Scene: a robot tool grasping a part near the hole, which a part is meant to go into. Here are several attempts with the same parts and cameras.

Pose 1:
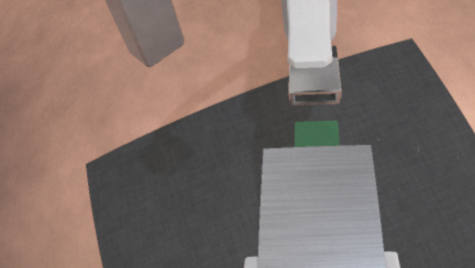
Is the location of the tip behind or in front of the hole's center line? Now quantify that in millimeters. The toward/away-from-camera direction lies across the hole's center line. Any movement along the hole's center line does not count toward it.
0.0 mm
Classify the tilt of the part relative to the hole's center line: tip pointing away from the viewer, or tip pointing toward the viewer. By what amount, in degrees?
0.0°

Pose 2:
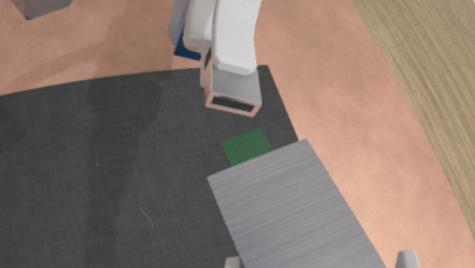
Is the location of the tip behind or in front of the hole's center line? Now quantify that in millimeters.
Behind, 5.4 mm

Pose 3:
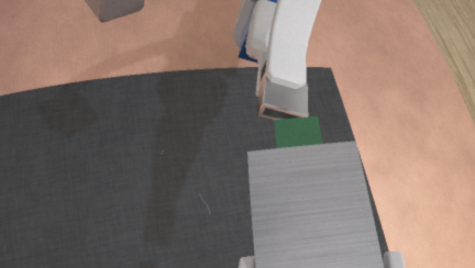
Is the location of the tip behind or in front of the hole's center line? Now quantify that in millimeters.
In front, 11.9 mm
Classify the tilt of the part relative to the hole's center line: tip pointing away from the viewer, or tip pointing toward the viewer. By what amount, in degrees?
Toward, 2.5°

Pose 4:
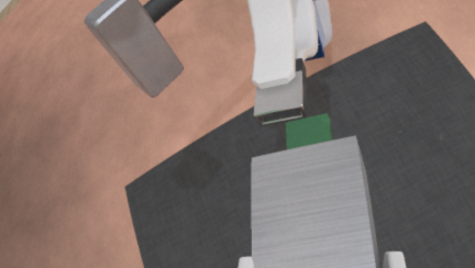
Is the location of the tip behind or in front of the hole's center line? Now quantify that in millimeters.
In front, 7.3 mm
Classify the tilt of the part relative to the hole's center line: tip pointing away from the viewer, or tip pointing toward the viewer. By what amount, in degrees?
Toward, 1.2°

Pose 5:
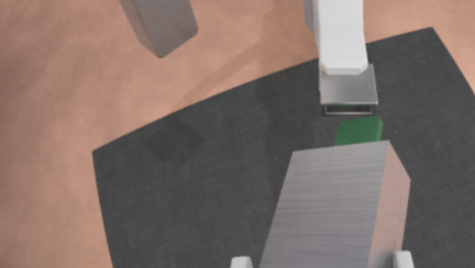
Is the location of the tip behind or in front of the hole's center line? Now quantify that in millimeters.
Behind, 2.6 mm
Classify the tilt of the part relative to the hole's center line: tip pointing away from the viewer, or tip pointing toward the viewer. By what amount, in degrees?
Away, 2.3°

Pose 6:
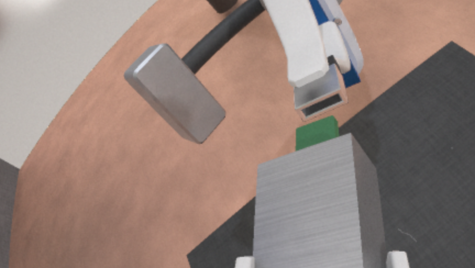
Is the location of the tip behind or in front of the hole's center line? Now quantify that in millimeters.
In front, 0.3 mm
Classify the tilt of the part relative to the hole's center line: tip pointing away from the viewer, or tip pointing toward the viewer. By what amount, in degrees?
Toward, 11.4°
